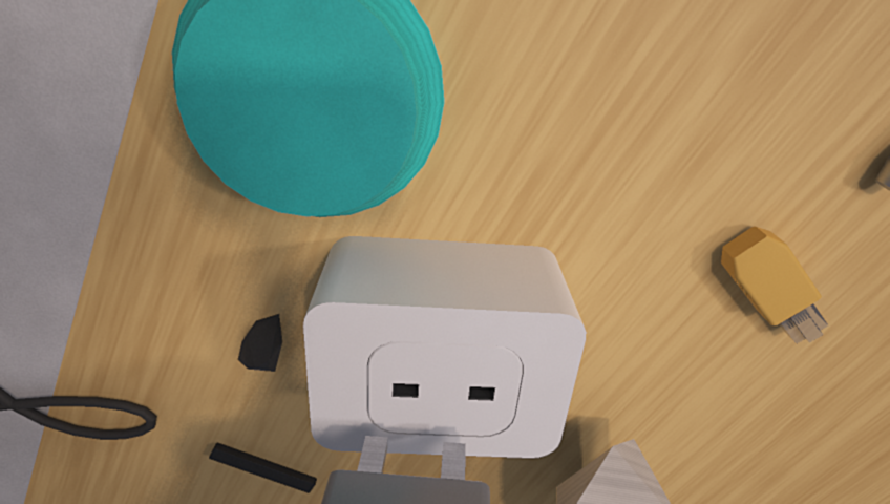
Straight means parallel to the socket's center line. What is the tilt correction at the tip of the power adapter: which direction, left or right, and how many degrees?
Left, 4°
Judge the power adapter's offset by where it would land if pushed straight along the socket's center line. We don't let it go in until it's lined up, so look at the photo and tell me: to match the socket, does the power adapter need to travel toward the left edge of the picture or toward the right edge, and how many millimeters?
Toward the right edge, 7.8 mm
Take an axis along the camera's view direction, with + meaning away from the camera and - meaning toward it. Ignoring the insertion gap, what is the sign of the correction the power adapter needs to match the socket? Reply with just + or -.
-
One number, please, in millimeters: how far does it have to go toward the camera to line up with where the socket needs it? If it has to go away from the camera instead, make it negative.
+11.7 mm
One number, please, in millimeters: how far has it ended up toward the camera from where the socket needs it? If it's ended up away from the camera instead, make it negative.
-11.7 mm
